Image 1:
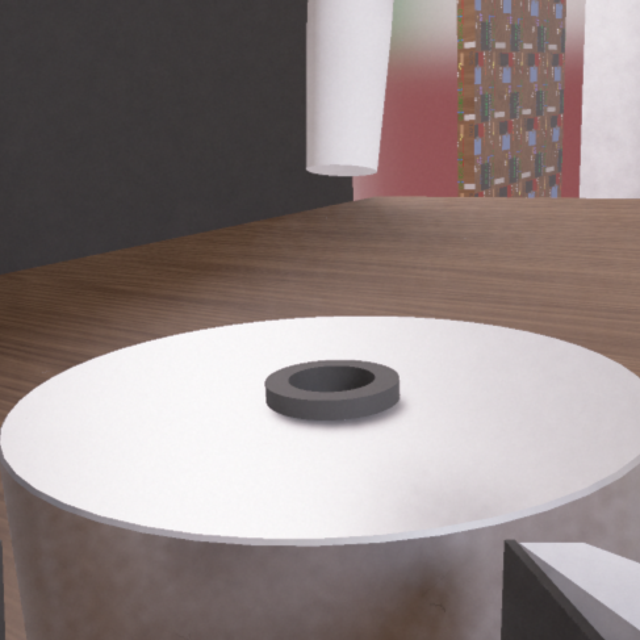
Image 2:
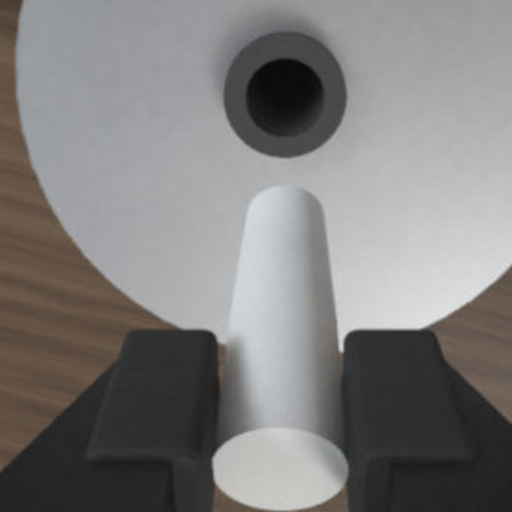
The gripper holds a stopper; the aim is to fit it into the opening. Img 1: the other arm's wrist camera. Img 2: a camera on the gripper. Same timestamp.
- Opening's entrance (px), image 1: (331, 378)
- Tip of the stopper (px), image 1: (341, 170)
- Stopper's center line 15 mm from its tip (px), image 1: (346, 73)
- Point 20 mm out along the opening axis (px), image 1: (325, 252)
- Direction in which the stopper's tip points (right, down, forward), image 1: [-0.05, 1.00, 0.05]
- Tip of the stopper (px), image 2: (285, 217)
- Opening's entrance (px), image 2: (285, 98)
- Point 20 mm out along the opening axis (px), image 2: (285, 131)
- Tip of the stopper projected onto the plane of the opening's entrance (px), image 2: (284, 150)
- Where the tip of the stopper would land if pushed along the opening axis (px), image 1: (349, 361)
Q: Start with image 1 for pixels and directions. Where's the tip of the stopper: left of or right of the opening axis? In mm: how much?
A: 3 mm right
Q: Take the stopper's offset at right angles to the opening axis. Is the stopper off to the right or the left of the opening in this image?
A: The right
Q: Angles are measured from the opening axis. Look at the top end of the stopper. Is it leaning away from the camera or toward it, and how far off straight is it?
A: Away from the camera, 12.9 degrees
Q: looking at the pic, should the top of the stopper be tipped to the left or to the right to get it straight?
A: left
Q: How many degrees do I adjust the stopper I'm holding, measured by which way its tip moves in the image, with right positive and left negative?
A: 5.4°
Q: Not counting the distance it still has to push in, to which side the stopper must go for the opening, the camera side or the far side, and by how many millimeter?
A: To the camera side, 9 mm.
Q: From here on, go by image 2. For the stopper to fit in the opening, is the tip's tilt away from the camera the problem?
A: No
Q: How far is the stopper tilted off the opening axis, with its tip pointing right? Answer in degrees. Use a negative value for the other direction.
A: 1.3
